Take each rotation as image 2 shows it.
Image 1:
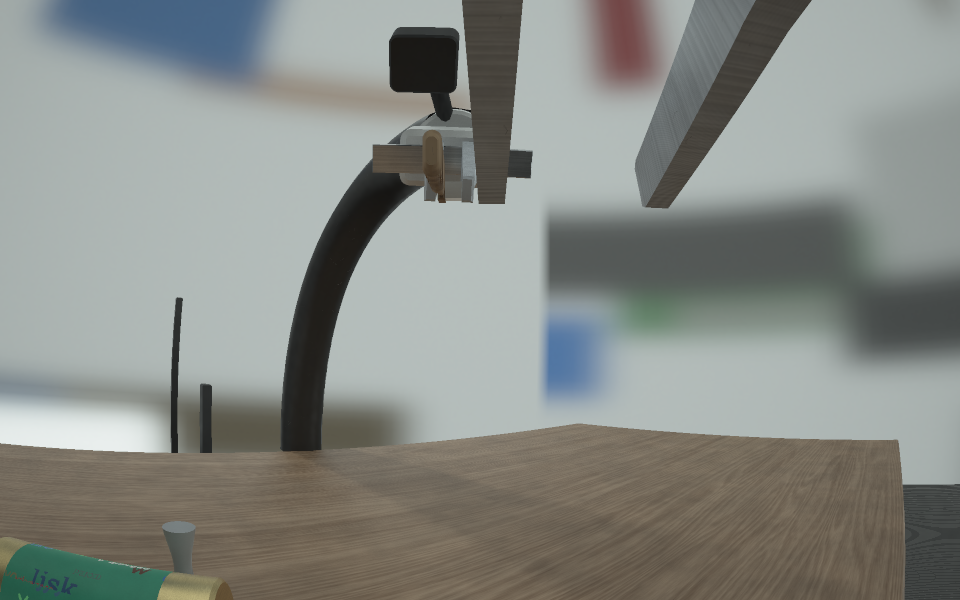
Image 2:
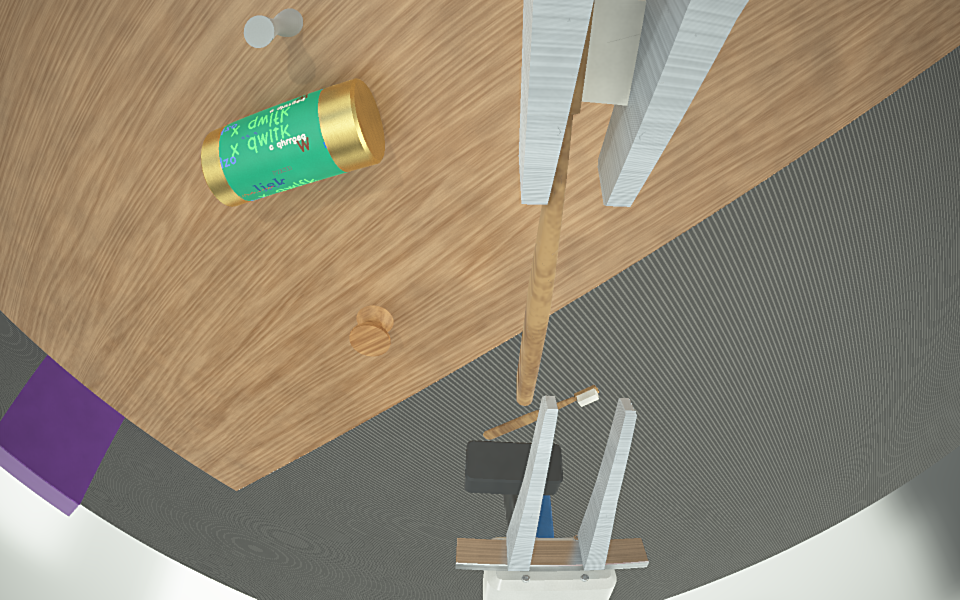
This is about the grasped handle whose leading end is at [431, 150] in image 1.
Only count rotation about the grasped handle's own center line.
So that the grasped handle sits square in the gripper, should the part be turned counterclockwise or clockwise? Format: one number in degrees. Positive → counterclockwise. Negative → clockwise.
3
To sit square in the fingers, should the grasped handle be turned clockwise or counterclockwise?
counterclockwise
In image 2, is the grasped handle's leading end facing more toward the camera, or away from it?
away
